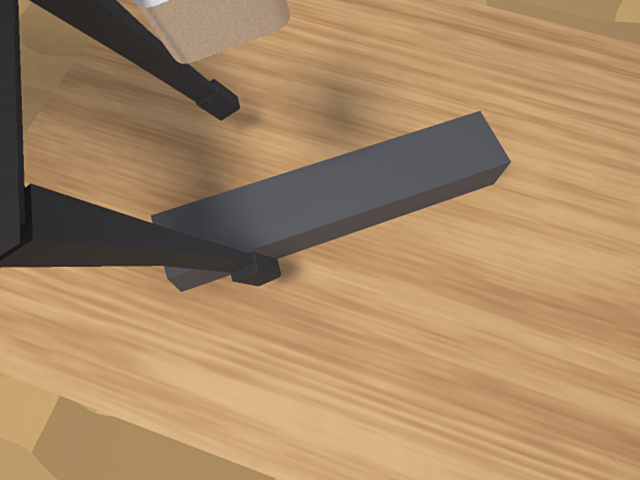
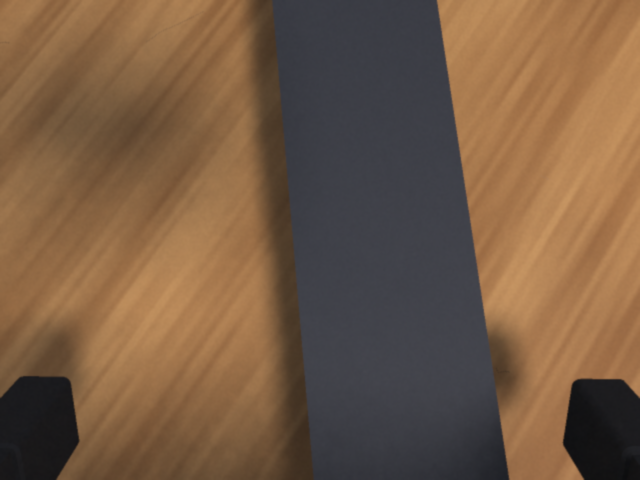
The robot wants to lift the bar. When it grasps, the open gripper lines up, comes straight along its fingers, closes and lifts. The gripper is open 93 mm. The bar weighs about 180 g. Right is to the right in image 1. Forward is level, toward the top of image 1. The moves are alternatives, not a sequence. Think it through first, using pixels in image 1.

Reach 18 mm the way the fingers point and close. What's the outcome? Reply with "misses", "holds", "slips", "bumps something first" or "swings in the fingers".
Open fingertips: (249, 128) and (284, 268)
Their height above the table: 16 mm
Way in: clear.
The fingers overlap it by 16 mm from their tips.
Width at the pads: 37 mm
Once gripped, the pads press on it head-on.
Weight: about 180 g
Center of mass: (335, 198)
The pads can hold that.
Answer: holds

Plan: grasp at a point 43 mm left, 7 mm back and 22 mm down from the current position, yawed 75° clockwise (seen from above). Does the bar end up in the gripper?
Open fingertips: (99, 250) and (248, 178)
Their height above the table: 10 mm
Way in: clear.
The fingers overlap it by 3 mm from their tips.
They only catch its edge, so the first finger pushes it aside.
Answer: No.

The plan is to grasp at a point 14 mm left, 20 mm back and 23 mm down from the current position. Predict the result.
Open fingertips: (211, 165) and (241, 312)
Their height above the table: 9 mm
Way in: clear.
The fingers overlap it by 24 mm from their tips.
Width at the pads: 39 mm
Once gripped, the pads press on it about 5° from head-on.
Weight: about 180 g
Center of mass: (335, 198)
The pads can hold that.
Answer: It's held firmly, and lifts cleanly.
